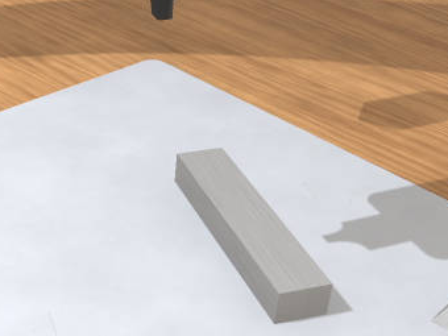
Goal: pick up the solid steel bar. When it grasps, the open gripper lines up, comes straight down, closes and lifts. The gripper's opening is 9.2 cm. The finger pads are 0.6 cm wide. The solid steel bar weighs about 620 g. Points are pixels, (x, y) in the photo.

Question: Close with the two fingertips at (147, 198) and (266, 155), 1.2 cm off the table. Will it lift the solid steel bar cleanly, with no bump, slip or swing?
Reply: No.
